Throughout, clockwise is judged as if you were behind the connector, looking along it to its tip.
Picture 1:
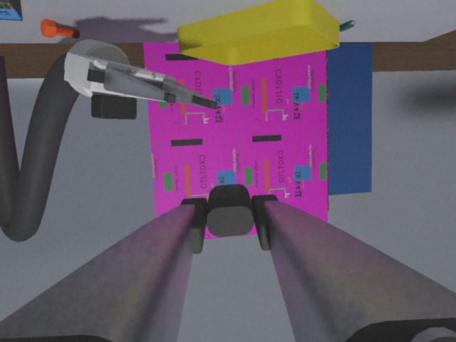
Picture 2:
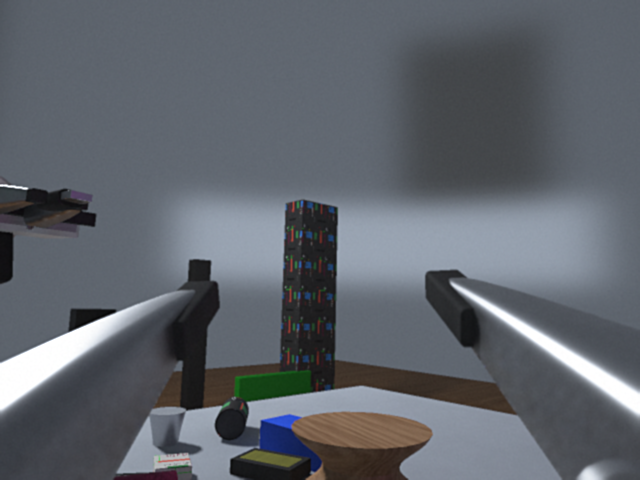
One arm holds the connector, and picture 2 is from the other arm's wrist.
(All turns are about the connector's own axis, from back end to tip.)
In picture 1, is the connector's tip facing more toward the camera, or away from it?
Away
